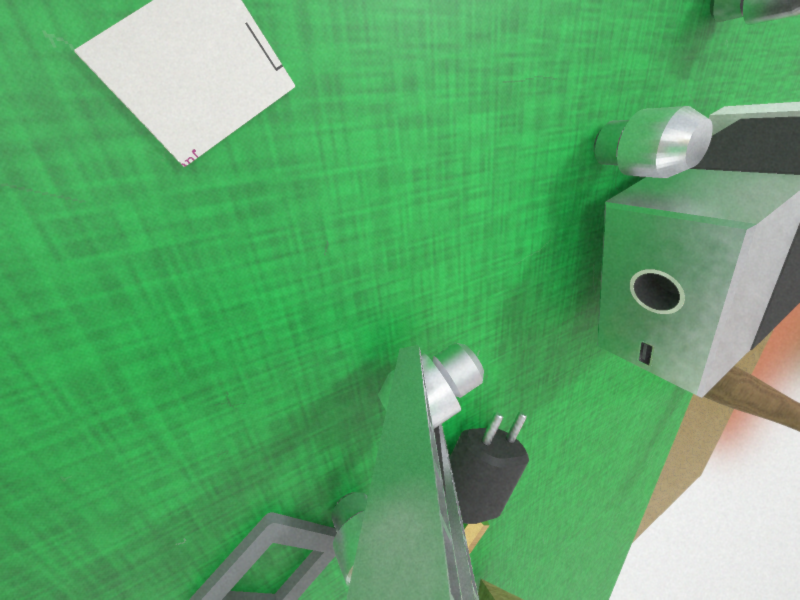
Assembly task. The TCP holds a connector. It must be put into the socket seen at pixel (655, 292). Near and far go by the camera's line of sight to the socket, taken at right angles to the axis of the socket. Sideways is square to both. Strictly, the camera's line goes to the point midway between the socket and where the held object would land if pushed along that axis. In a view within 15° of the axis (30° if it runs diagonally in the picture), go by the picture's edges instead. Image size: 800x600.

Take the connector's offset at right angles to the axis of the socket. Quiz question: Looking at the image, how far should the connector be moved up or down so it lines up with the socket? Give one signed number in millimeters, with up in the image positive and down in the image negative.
-19.1 mm
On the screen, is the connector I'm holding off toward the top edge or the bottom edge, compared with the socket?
top
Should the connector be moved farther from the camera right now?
No
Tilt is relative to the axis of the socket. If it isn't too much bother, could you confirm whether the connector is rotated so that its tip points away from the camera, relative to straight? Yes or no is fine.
No
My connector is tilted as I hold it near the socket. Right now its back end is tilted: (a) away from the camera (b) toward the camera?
a
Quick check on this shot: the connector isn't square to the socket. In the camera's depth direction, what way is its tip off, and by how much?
Toward the camera, 10°
